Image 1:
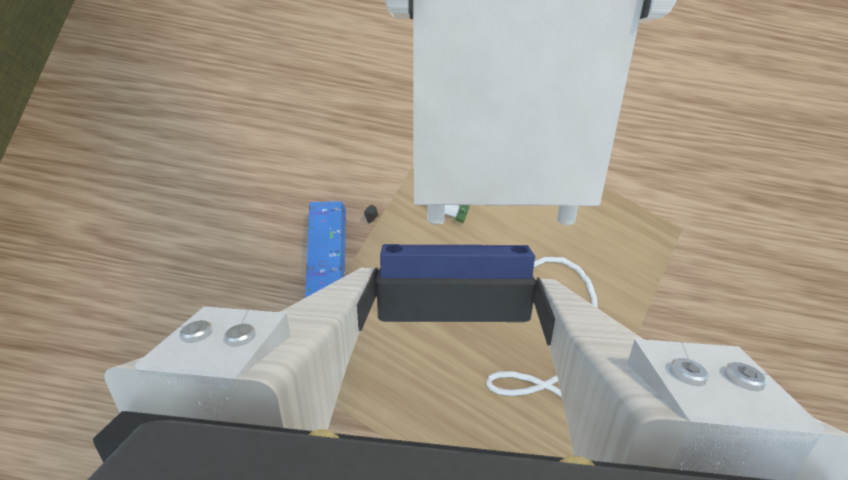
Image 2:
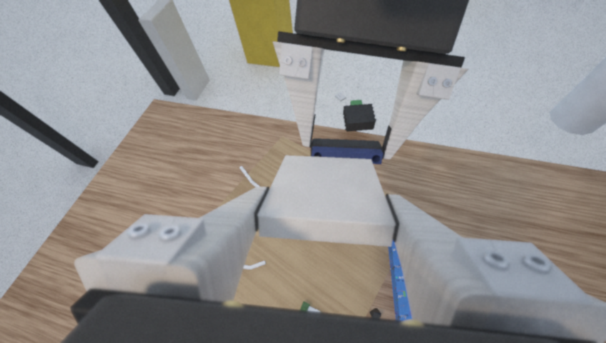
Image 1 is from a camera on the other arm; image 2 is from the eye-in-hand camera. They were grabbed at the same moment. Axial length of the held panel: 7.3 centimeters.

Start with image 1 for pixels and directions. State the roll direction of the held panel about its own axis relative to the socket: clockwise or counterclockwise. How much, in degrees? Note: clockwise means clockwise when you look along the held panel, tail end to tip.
0°

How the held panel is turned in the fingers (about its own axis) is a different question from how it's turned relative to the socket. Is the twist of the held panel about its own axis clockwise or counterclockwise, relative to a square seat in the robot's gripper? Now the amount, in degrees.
0°
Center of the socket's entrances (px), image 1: x=456, y=249
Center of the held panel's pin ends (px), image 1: x=500, y=222
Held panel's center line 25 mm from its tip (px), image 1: x=509, y=135
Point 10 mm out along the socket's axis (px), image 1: x=458, y=218
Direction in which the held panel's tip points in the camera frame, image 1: [-0.01, 0.92, 0.40]
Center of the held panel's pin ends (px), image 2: x=327, y=160
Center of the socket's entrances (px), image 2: x=346, y=157
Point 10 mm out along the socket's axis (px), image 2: x=347, y=163
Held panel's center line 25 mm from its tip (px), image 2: x=326, y=177
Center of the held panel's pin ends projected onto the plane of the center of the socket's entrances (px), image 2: x=327, y=155
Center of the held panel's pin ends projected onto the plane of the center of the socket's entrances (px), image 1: x=497, y=250

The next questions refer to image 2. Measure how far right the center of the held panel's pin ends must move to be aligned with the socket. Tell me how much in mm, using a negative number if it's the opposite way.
+12.5
